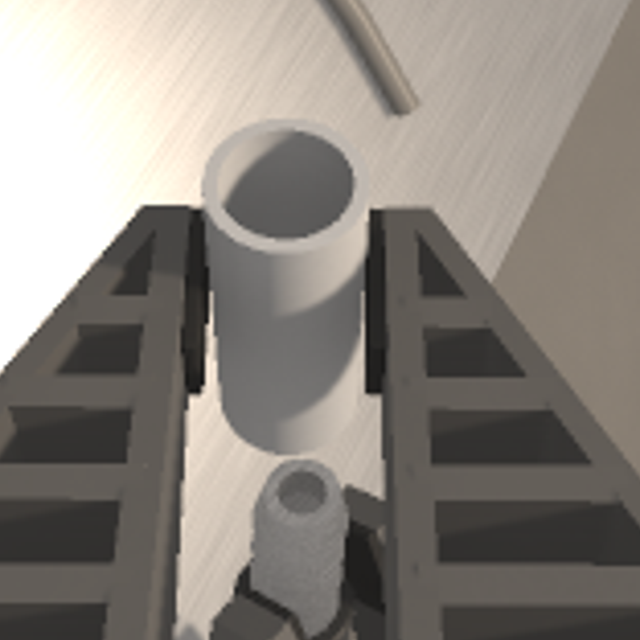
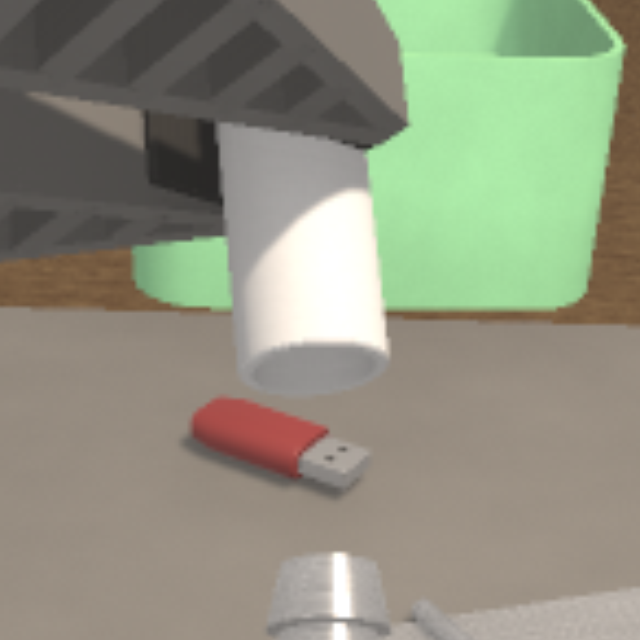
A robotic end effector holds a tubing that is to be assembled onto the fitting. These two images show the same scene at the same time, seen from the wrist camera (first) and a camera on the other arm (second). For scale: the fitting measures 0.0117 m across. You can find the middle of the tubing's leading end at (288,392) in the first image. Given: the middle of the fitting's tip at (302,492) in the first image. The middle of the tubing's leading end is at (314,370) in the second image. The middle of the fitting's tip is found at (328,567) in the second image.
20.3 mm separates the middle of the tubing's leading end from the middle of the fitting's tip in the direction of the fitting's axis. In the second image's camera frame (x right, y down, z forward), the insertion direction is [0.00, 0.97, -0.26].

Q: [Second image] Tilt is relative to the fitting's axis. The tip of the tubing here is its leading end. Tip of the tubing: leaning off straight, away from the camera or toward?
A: Away
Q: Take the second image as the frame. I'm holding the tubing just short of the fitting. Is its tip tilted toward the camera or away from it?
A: Away from the camera.
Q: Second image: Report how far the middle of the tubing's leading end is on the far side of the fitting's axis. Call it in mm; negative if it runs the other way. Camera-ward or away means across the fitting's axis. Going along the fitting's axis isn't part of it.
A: +2
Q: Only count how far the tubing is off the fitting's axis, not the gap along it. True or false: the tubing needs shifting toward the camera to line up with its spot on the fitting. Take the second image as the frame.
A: True
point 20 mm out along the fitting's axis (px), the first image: (310,394)
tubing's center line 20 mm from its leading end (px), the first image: (287,291)
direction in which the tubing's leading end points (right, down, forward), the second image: [0.10, 0.97, -0.22]
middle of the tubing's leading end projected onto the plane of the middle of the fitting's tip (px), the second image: (312,571)
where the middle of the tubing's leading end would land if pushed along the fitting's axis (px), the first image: (282,492)
